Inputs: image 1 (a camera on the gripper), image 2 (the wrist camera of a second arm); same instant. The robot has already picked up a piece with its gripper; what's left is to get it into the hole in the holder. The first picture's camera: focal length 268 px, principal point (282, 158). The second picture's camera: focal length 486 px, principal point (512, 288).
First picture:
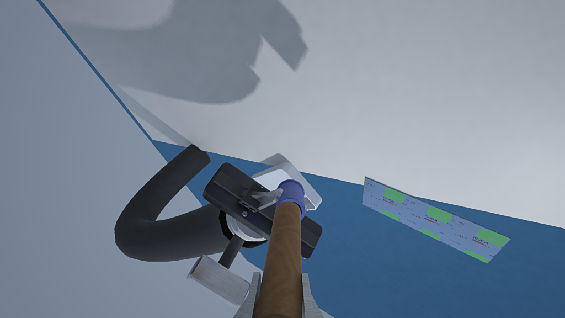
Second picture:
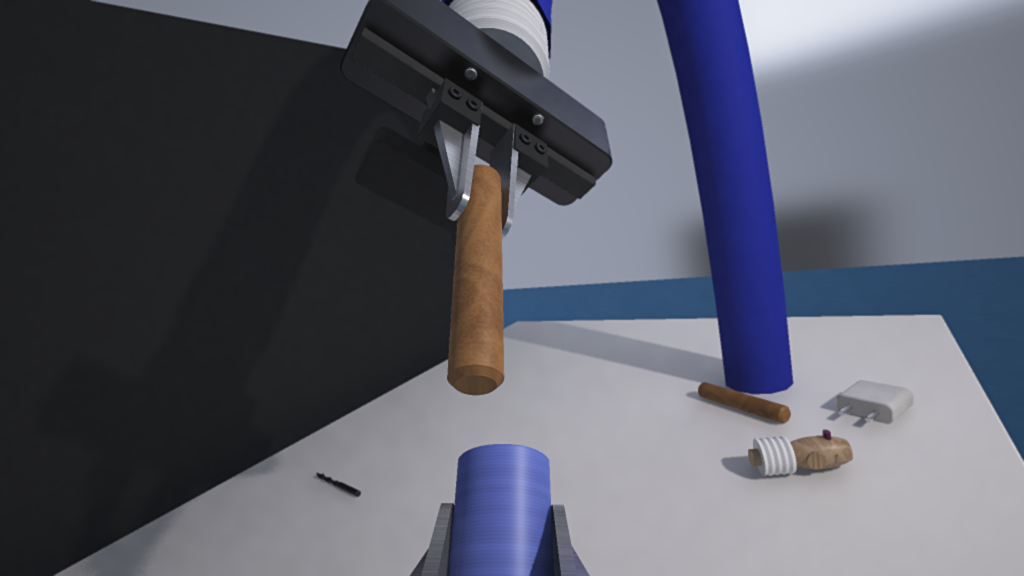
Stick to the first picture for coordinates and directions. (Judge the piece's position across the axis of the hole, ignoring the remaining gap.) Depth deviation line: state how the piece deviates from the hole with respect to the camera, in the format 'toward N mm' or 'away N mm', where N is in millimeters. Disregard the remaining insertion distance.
toward 11.3 mm
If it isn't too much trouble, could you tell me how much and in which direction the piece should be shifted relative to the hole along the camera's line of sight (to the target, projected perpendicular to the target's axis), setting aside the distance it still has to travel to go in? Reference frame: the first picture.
11.3 mm away from the camera
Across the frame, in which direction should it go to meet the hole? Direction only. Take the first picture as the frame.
right
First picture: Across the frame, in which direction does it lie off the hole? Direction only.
left
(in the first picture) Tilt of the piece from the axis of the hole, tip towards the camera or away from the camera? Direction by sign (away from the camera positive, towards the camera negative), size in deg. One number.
1
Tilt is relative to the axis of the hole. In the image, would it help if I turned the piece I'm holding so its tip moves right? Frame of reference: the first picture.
No
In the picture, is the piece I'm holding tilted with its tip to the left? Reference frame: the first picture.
No
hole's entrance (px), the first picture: (290, 211)
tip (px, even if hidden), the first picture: (287, 211)
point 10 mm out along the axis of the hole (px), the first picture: (290, 218)
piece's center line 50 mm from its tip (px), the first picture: (283, 261)
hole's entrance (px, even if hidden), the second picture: (503, 461)
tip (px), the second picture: (475, 385)
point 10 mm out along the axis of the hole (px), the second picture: (504, 419)
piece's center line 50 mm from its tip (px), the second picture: (478, 250)
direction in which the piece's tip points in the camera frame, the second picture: [0.02, 0.78, -0.63]
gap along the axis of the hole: 23.2 mm
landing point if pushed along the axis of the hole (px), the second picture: (469, 472)
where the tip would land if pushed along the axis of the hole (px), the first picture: (288, 196)
